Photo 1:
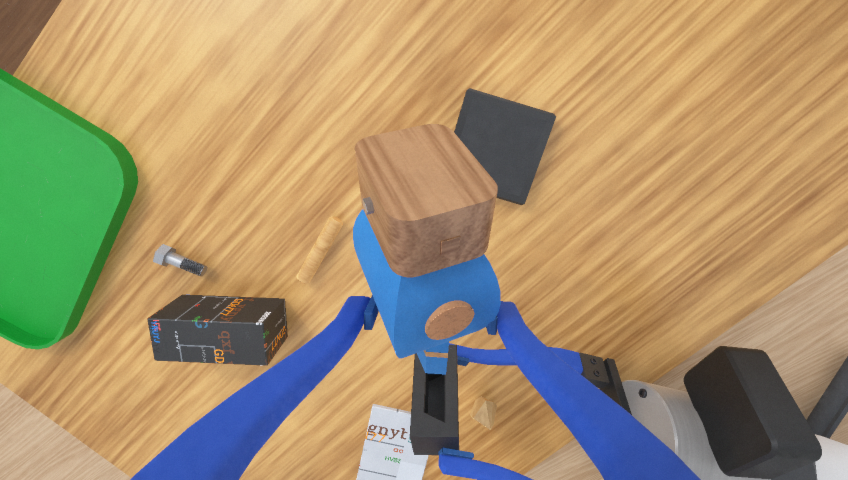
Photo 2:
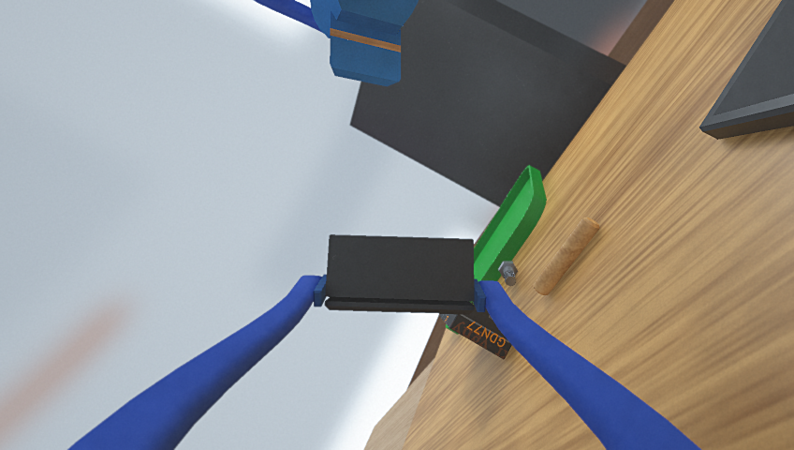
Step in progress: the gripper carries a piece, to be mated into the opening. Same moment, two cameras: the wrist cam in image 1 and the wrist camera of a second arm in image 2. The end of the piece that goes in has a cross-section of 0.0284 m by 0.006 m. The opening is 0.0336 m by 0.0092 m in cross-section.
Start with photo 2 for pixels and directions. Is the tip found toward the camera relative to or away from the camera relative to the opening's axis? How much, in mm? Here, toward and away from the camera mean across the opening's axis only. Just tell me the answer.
Away, 2 mm

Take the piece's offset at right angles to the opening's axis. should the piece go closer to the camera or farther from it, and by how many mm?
closer to the camera, 2 mm

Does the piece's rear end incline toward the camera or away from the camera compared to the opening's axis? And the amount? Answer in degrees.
Toward, 4°

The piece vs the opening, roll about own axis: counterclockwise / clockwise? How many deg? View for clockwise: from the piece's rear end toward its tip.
Counterclockwise, 24°

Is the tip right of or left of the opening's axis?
Left

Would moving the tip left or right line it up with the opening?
Right

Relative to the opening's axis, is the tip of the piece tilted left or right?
Right
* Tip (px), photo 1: (421, 343)
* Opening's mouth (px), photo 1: (435, 386)
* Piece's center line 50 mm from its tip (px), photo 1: (421, 245)
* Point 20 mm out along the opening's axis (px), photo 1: (432, 365)
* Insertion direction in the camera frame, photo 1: [0.07, 0.72, 0.69]
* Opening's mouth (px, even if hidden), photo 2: (401, 241)
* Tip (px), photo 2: (364, 78)
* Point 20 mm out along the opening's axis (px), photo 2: (402, 186)
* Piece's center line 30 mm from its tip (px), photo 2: (364, 5)
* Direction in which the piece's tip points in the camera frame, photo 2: [0.00, 0.99, -0.12]
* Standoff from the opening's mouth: 63 mm
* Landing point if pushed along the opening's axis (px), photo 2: (355, 240)
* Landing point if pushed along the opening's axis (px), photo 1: (431, 420)

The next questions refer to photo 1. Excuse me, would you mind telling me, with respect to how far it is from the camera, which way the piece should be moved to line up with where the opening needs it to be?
Farther from the camera

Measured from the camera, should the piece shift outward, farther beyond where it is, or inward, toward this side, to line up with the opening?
Outward

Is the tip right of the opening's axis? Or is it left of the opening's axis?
Left
